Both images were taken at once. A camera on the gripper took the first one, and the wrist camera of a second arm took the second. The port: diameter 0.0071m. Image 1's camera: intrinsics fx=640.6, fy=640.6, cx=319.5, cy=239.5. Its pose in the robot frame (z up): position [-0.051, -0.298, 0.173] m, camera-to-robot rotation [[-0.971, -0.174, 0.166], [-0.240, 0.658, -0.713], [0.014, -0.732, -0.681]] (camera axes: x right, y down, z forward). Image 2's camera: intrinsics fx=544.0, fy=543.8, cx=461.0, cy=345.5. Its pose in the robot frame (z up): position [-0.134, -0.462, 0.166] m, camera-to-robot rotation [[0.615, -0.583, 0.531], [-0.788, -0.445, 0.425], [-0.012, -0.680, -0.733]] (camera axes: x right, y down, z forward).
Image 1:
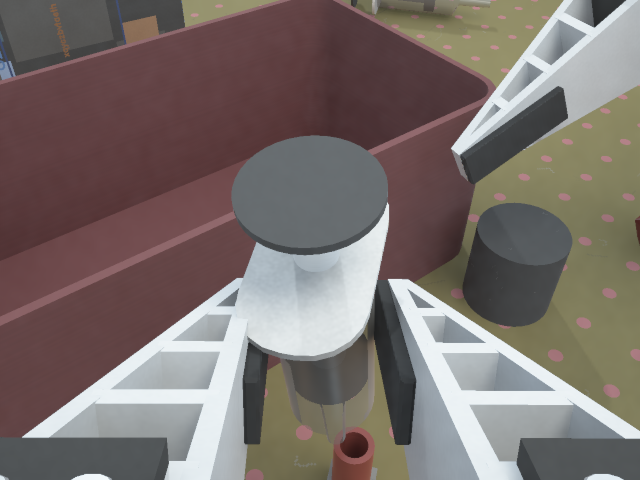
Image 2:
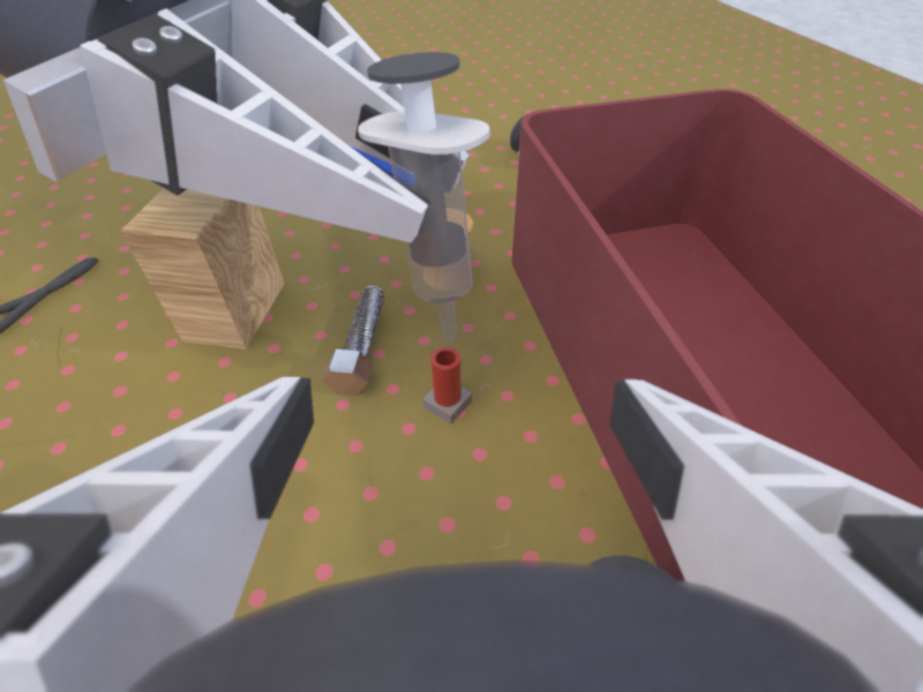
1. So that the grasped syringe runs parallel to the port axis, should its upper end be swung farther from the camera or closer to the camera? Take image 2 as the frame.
closer
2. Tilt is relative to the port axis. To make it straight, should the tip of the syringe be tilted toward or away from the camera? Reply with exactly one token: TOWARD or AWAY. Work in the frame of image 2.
AWAY
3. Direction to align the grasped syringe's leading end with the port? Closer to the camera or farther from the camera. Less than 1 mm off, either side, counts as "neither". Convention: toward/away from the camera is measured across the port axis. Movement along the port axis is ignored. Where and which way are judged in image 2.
closer
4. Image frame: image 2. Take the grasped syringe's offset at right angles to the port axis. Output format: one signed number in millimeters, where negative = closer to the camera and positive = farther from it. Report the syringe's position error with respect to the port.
4
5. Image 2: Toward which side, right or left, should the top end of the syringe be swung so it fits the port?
right
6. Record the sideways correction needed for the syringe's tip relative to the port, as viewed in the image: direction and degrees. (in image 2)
Left, 4.2°
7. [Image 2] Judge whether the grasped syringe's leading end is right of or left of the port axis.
right
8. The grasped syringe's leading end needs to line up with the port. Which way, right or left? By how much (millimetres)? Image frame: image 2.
left, 2 mm
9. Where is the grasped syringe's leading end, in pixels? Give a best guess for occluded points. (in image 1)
(336, 435)
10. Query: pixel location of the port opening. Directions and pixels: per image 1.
(354, 444)
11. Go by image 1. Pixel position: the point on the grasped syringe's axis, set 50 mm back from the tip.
(324, 324)
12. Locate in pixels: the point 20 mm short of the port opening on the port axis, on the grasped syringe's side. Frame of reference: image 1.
(358, 399)
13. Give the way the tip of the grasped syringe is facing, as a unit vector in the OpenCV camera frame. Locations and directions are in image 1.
[0.06, 0.64, 0.76]
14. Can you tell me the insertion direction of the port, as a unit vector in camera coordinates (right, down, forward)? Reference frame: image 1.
[-0.01, 0.73, 0.68]
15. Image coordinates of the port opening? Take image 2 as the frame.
(445, 357)
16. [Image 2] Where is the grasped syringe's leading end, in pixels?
(450, 339)
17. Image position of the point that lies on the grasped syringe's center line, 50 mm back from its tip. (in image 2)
(432, 202)
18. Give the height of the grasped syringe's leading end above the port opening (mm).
5 mm
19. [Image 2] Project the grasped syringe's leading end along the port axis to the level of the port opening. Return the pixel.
(450, 348)
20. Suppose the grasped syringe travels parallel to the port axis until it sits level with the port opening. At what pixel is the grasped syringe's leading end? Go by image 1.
(335, 445)
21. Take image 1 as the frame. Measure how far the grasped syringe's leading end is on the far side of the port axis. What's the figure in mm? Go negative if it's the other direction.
-1
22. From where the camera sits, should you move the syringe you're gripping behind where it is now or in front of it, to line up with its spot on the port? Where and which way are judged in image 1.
Behind
